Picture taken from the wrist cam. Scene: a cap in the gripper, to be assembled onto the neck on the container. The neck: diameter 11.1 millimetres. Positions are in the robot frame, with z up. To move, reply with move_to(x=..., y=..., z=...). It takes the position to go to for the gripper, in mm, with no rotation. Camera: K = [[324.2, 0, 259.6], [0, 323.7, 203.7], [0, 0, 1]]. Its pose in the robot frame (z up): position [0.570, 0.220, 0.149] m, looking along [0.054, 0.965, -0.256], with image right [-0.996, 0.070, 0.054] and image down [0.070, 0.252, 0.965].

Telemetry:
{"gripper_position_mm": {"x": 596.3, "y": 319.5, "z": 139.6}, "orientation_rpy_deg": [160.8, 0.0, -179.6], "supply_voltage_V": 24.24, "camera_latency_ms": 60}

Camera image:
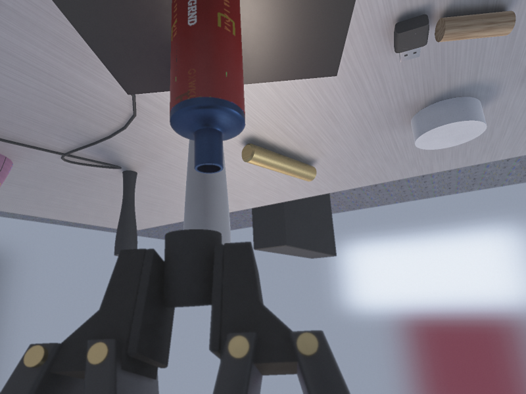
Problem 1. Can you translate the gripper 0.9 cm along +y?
move_to(x=596.3, y=328.5, z=139.6)
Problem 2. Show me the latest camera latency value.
60 ms
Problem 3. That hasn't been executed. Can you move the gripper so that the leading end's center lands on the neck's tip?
move_to(x=595.1, y=337.1, z=111.3)
